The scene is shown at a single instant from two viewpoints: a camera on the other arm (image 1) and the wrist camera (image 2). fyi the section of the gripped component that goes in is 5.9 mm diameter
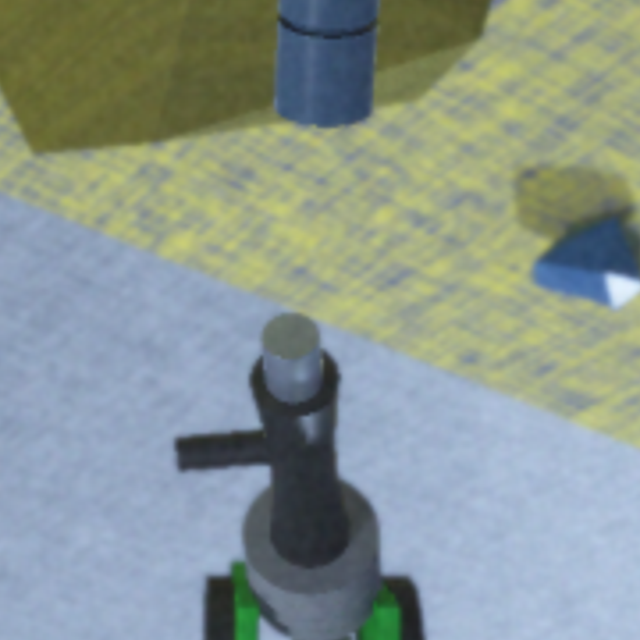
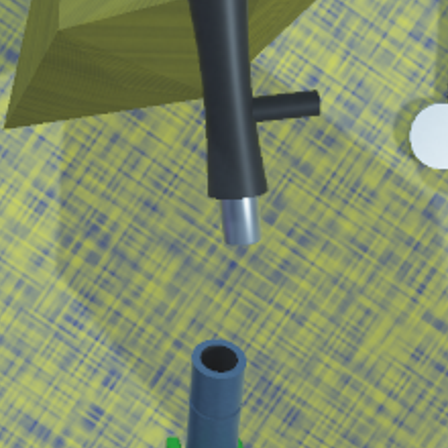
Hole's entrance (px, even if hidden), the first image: (323, 107)
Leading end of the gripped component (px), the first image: (290, 335)
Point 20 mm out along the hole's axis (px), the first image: (313, 298)
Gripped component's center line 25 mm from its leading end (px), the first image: (304, 469)
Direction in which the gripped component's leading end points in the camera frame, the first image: [-0.12, -0.63, -0.77]
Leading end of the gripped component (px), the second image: (242, 240)
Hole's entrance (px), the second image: (218, 358)
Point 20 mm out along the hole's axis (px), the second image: (227, 262)
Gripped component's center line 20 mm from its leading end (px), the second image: (229, 110)
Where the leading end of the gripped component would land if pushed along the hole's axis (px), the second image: (231, 358)
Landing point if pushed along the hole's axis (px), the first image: (300, 106)
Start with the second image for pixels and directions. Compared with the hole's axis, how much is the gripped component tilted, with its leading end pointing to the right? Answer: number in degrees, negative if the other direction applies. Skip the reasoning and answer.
11
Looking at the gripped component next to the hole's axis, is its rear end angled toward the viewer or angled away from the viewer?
Away
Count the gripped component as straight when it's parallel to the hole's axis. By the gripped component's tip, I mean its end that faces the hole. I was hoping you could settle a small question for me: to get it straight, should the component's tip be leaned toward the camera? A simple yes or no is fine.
No
